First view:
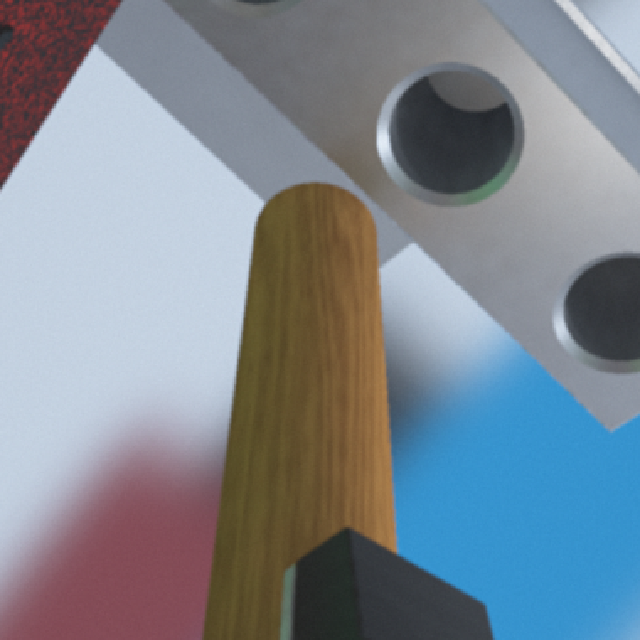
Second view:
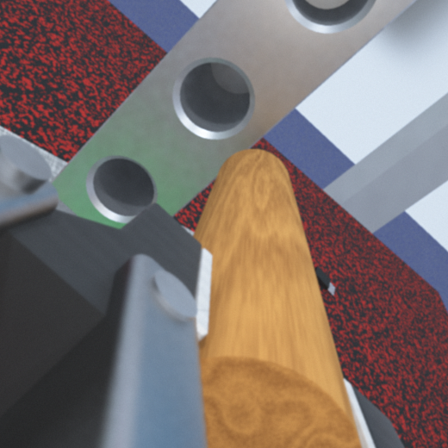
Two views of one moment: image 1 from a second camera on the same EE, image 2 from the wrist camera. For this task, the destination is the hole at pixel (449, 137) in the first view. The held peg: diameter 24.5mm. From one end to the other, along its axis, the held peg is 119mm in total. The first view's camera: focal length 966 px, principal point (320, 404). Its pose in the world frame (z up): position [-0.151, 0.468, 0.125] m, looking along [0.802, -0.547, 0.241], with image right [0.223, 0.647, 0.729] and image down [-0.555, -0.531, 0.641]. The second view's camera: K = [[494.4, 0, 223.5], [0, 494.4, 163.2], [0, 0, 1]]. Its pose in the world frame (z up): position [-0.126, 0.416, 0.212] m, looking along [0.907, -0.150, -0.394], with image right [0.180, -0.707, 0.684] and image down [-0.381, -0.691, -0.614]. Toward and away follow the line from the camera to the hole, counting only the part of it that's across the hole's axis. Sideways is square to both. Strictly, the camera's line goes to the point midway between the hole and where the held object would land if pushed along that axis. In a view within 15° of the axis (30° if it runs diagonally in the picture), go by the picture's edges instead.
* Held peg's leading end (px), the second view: (253, 185)
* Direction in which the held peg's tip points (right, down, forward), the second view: [0.07, -0.19, 0.98]
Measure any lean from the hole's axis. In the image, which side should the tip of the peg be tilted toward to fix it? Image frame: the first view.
Right
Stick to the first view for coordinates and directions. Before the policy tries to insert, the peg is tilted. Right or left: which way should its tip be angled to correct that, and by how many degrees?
Right, 13 degrees
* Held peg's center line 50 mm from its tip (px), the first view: (310, 399)
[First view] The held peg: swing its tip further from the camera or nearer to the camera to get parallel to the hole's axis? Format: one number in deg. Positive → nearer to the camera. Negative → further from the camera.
-1
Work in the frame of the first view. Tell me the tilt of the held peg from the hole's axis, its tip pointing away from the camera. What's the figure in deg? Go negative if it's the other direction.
-1
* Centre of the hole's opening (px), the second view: (213, 99)
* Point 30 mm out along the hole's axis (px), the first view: (429, 196)
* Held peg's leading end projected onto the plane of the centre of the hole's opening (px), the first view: (331, 209)
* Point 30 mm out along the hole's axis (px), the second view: (192, 127)
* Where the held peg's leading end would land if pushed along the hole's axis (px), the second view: (258, 168)
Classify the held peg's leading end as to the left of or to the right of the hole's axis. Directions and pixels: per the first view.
Left
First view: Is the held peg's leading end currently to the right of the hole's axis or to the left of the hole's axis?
Left
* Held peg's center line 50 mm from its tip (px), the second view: (250, 235)
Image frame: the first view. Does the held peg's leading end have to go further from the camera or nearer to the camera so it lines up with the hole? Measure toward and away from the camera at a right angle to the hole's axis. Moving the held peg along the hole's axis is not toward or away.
Nearer
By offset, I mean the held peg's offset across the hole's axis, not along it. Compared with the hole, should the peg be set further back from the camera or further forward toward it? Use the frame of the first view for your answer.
Further forward
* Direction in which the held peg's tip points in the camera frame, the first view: [0.01, -0.64, 0.76]
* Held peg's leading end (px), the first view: (315, 238)
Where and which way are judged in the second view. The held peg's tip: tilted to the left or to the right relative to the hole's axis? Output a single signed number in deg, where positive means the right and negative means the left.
-1
